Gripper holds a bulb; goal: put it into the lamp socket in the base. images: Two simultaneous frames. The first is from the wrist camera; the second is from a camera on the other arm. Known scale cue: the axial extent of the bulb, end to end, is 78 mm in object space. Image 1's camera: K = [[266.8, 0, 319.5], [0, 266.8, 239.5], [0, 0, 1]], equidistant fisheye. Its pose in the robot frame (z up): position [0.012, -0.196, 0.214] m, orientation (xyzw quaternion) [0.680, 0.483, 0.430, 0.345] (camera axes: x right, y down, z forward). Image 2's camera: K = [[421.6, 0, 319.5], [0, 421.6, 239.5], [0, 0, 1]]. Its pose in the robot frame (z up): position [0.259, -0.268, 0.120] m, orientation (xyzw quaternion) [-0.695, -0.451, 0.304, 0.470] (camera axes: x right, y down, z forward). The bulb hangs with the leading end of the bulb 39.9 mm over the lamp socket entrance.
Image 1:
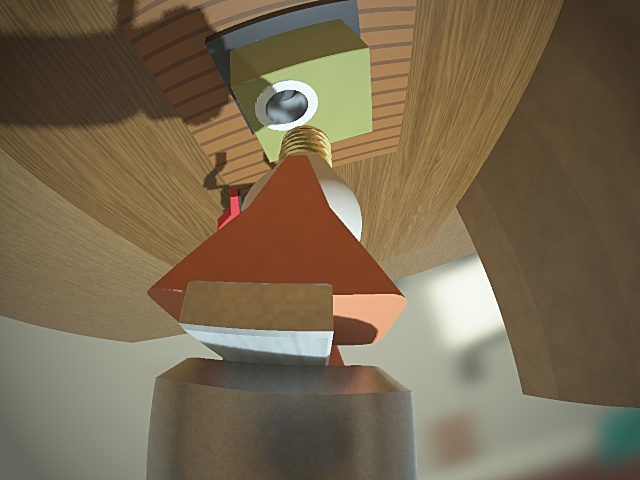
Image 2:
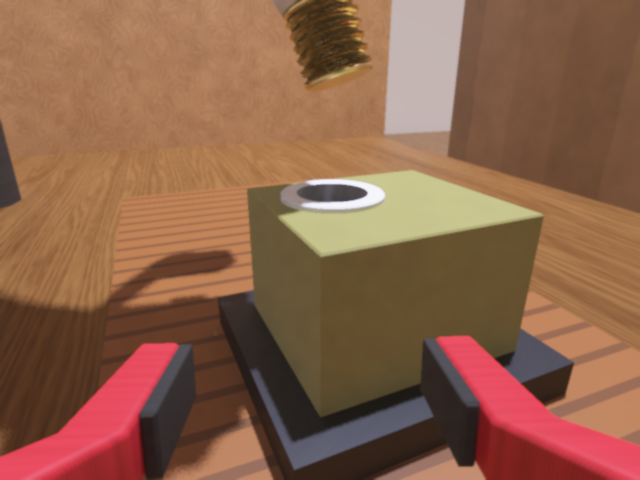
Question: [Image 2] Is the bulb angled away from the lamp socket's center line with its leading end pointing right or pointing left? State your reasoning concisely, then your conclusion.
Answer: Leading end at [339, 80]
20 mm back along its center line: [323, 22]
If it were straight, that would be at [340, 17]
The difference has a component of 17.5 px left
At about 2.91 px/mm, that's 17.5 / 2.91 = 6.0 mm
Its rear end leans asin(6.0 / 20) = 17° that way, so its leading end points right
Answer: Right
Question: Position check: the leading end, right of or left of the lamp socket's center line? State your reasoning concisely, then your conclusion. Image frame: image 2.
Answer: Leading end at [339, 80], lamp socket at [332, 192]
Gap along the axis ≈ 39.9 mm
Pushed straight in, it lands at [338, 189]
Its miss has a component of 5.7 px right
Scale that way ≈ 2.58 px/mm
Offset = 5.7 / 2.58 = 2.2 mm
Answer: Right
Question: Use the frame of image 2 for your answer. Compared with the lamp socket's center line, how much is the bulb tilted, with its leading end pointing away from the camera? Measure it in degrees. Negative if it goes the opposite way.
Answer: -9
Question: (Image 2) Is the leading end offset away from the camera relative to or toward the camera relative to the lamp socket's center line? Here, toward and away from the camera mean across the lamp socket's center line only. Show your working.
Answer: Image 2: leading end at [339, 80], lamp socket at [332, 192]
Image 1: leading end at [306, 145], lamp socket at [287, 107]
Let g be the gap along the axis, d the offset away from image 2's camera, and s the offset to the right in image 2
s ≈ 2.2 mm
In image 2 it looks 39.5 mm out along the axis: 0.96 g + 0.27 d = 39.5
In image 1 it looks 22.0 mm out along the axis: 0.61 g - 0.72 d + 0.33 s = 22.0
Solving: g = 39.9 mm, d = 4.3 mm
Answer: Away
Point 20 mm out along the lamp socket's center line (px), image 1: [293, 127]
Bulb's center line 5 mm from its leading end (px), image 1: [305, 150]
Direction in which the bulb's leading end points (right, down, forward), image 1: [0.00, -0.80, 0.61]
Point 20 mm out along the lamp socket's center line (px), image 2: [332, 139]
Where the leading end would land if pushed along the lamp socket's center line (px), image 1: [291, 102]
